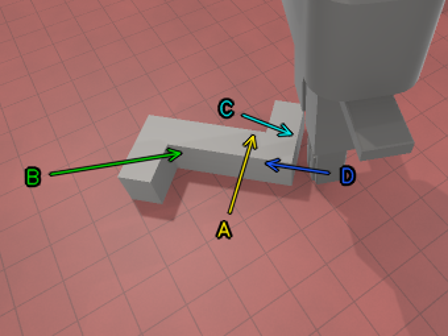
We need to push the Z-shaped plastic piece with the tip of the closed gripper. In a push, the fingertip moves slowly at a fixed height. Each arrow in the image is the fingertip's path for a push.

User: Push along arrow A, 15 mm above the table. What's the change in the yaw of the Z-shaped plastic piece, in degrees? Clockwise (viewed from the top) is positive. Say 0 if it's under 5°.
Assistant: -30
